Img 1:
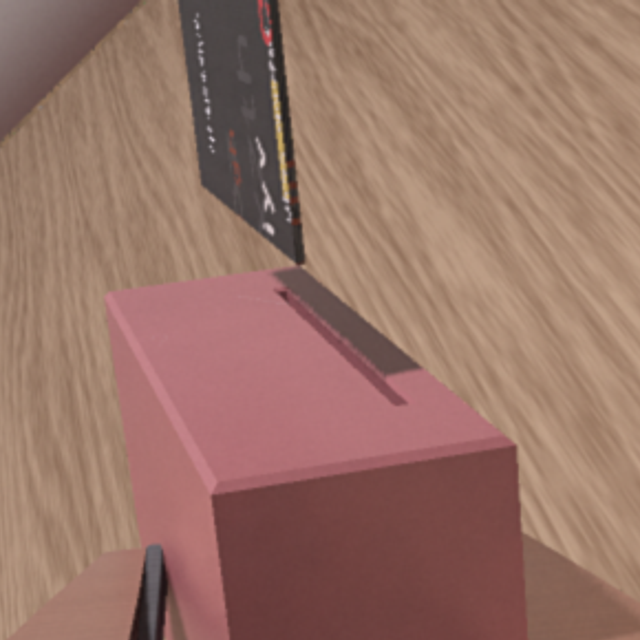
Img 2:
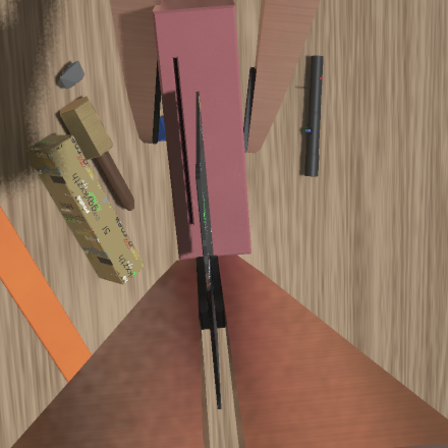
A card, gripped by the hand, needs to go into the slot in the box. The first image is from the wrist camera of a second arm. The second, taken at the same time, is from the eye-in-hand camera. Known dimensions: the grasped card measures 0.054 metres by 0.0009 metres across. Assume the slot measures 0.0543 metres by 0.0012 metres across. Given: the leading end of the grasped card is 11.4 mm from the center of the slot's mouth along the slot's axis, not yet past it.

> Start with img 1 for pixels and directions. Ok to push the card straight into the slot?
Not yet. Move the card 0.76 cm right and 0.68 cm towards the camera. Then slide it straight in.
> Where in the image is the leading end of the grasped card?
(246, 220)
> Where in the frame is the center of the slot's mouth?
(334, 337)
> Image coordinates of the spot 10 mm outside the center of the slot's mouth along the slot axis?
(324, 238)
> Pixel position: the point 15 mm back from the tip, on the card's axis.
(228, 68)
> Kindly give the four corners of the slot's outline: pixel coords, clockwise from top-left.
(277, 290), (288, 289), (408, 399), (394, 401)
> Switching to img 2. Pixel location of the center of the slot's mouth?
(183, 145)
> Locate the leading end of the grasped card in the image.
(205, 178)
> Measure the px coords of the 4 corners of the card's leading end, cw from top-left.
(196, 96), (199, 95), (213, 254), (210, 254)
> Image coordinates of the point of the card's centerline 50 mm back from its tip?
(207, 238)
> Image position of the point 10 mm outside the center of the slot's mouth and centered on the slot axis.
(182, 153)
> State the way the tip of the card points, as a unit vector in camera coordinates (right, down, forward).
[-0.03, -0.41, 0.91]
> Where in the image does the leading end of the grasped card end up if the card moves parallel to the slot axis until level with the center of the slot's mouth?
(205, 168)
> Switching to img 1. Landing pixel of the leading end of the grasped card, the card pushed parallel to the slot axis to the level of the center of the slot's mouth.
(258, 329)
